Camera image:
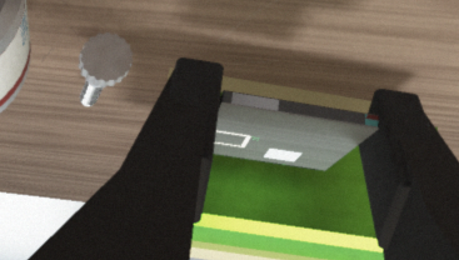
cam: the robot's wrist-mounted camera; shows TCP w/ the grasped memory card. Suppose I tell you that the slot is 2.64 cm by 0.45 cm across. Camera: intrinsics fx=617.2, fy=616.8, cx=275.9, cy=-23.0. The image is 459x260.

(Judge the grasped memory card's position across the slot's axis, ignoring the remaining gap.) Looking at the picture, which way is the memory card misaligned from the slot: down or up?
Down
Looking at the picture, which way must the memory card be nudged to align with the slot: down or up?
Up
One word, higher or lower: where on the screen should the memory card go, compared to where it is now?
higher
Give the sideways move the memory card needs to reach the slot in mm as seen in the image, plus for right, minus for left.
-1 mm
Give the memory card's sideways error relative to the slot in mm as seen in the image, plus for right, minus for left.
+1 mm
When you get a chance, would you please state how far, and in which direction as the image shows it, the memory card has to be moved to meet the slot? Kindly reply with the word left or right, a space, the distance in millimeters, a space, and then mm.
left 1 mm
